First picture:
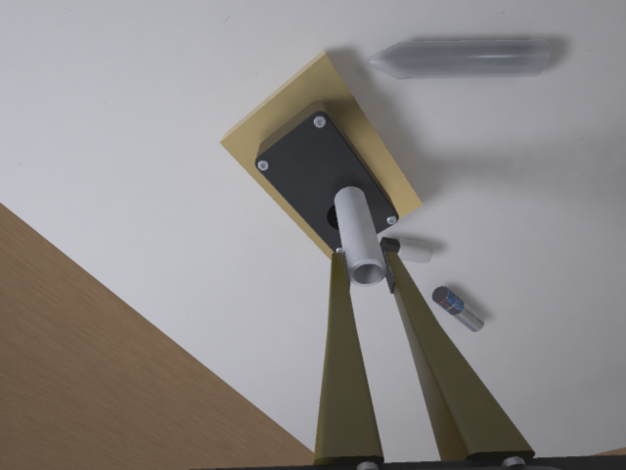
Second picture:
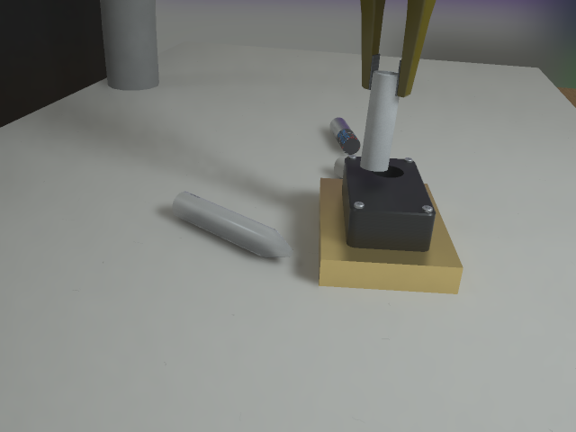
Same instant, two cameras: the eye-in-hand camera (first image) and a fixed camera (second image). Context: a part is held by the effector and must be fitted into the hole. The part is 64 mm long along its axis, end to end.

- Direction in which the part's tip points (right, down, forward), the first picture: [-0.05, -0.64, 0.77]
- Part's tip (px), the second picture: [373, 167]
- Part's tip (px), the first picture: [349, 199]
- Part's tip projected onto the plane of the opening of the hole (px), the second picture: [372, 177]
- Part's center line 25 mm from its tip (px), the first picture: [355, 224]
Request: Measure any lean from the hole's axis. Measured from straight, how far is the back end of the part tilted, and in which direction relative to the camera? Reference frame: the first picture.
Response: 5°, away from the camera
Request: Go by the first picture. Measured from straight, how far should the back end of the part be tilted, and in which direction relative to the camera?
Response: 5°, toward the camera
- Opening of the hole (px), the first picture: [344, 216]
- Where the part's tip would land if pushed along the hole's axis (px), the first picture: [348, 194]
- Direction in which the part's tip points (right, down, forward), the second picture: [-0.08, 0.92, 0.39]
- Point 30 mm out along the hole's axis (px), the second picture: [392, 130]
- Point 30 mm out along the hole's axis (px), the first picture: [349, 242]
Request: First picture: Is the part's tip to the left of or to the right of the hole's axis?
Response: Right
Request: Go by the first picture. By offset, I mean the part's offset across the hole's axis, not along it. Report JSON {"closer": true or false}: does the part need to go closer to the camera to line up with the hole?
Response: {"closer": false}
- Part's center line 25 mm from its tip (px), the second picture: [379, 131]
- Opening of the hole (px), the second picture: [387, 171]
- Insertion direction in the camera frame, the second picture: [-0.04, 0.89, 0.46]
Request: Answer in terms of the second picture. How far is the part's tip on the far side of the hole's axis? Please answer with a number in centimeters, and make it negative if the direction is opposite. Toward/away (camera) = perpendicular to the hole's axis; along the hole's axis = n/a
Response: -1.35
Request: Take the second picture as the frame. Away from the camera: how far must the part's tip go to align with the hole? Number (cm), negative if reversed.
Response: 1.35
